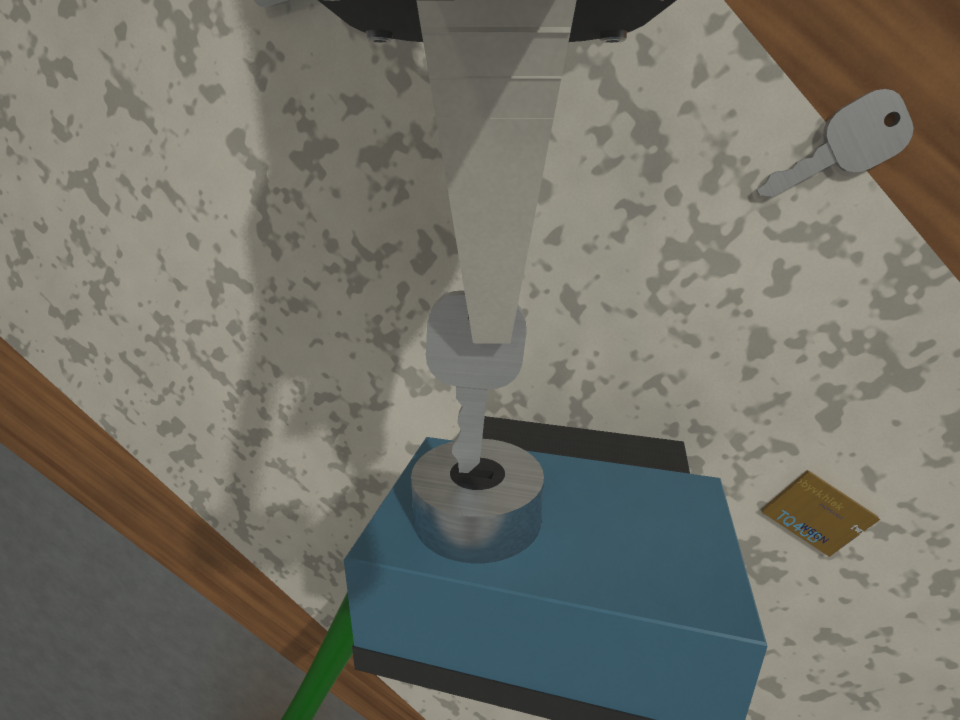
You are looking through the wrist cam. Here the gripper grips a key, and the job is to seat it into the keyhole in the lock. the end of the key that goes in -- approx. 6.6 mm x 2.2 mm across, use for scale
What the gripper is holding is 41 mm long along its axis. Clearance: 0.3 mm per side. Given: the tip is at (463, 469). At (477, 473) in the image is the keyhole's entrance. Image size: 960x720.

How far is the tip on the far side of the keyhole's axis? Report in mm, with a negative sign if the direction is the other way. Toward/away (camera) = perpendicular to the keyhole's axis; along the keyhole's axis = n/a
-1.0
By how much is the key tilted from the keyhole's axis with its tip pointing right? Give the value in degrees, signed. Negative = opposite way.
-5
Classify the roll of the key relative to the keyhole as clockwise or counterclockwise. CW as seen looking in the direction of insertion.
Counterclockwise
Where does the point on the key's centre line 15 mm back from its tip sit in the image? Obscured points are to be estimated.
(469, 411)
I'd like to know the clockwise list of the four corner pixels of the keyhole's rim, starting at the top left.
(464, 467), (494, 472), (491, 479), (460, 474)
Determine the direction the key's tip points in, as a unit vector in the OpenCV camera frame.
[-0.09, 0.91, 0.40]
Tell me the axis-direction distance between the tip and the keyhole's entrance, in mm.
1.6
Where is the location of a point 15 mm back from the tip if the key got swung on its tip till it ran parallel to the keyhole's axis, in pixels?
(463, 410)
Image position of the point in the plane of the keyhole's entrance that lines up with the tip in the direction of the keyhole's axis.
(463, 475)
